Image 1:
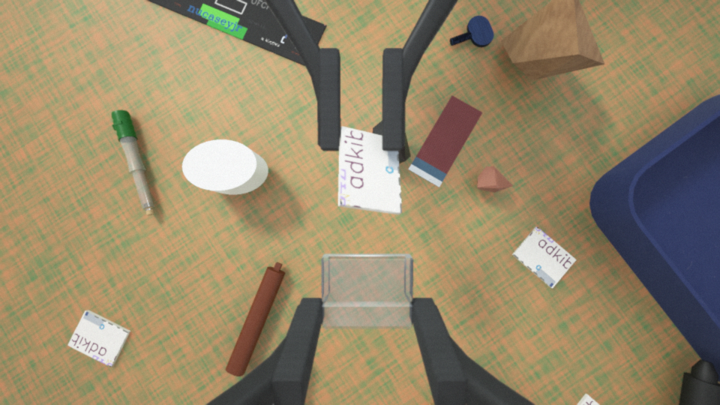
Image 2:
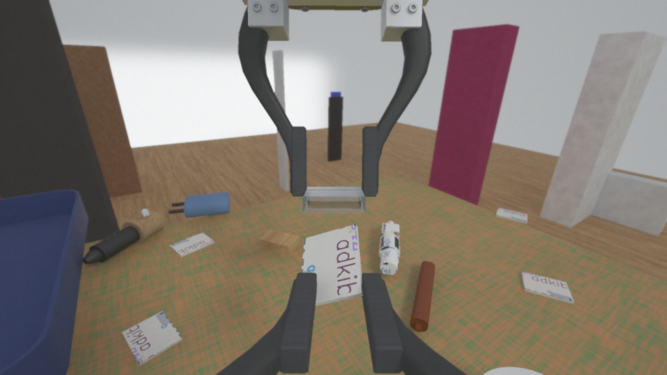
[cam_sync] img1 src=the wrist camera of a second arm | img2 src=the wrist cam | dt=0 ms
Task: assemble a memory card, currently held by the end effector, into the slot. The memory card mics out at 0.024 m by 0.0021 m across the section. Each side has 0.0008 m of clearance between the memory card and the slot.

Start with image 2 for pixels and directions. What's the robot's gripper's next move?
Tilt the memory card's tail end 27° closer to the camera, pivoting on its leading end. Roll it 22° clockwise, as seen from its tail end. Move the memory card 1.3 mm right and 8.0 mm closer to the camera. Then slide it straight in.

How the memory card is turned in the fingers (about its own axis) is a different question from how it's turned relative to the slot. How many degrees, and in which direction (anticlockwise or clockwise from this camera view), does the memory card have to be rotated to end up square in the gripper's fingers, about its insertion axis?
22°, clockwise
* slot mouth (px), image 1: (367, 256)
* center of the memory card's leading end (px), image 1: (371, 209)
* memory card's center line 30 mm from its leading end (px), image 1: (369, 138)
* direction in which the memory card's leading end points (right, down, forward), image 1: [0.01, 0.93, -0.37]
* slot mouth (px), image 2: (334, 205)
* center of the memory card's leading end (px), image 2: (330, 232)
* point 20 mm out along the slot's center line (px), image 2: (334, 218)
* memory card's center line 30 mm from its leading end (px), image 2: (330, 296)
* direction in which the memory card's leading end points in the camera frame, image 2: [-0.01, -0.64, 0.77]
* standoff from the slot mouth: 15.0 mm
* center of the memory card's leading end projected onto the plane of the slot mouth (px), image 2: (330, 221)
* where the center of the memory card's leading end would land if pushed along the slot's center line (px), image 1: (370, 251)

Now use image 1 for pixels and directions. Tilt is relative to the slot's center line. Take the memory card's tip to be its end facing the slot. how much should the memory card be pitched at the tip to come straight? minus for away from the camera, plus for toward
-27°

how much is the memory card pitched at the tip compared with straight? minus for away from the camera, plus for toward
+27°
